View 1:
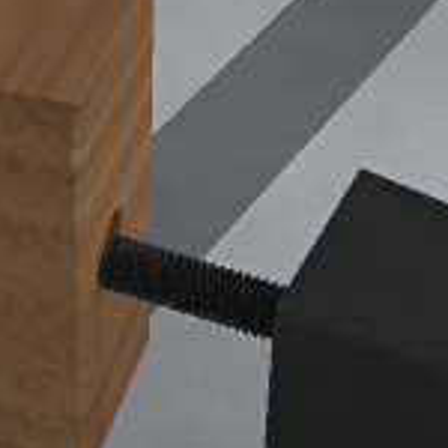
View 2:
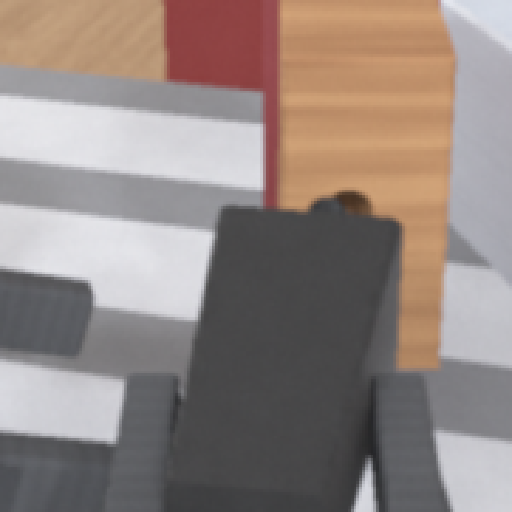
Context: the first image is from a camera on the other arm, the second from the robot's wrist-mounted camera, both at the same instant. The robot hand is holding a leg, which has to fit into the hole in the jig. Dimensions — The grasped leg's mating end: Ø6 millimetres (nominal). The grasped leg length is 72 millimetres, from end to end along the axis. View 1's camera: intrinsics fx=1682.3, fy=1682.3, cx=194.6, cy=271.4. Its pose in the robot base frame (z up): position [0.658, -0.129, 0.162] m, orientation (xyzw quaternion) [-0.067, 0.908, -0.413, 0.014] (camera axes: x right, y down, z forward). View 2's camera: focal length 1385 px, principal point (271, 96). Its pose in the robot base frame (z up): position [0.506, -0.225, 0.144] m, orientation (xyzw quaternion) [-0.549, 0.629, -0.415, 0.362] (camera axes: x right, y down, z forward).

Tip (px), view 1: (109, 260)
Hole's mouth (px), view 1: (113, 241)
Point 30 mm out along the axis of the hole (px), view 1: (398, 299)
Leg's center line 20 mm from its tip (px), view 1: (291, 317)
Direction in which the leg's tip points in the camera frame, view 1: [-0.91, -0.28, 0.29]
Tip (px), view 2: (327, 213)
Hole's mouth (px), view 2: (348, 212)
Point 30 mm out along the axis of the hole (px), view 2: (360, 325)
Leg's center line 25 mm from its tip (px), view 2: (305, 303)
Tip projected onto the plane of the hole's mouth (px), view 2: (327, 212)
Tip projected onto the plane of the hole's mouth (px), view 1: (104, 259)
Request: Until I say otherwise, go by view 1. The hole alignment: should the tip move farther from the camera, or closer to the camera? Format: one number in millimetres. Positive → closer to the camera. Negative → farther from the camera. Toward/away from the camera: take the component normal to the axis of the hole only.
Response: -2.3
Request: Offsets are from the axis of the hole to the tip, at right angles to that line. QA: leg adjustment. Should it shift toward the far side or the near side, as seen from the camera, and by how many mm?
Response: Far side, 2.3 mm
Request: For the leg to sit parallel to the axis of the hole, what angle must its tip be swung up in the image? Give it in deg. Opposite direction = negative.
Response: -5.5
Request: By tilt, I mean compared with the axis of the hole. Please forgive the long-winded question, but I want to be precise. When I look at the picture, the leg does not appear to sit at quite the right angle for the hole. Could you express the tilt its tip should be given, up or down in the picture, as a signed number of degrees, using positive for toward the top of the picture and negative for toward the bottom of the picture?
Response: -5.5°
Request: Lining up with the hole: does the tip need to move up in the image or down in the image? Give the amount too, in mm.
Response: 2.0 mm up
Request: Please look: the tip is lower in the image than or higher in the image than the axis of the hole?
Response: Lower
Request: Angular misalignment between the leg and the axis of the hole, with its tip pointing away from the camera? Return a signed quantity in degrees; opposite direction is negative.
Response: +6.8
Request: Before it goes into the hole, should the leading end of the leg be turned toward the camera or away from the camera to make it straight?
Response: toward
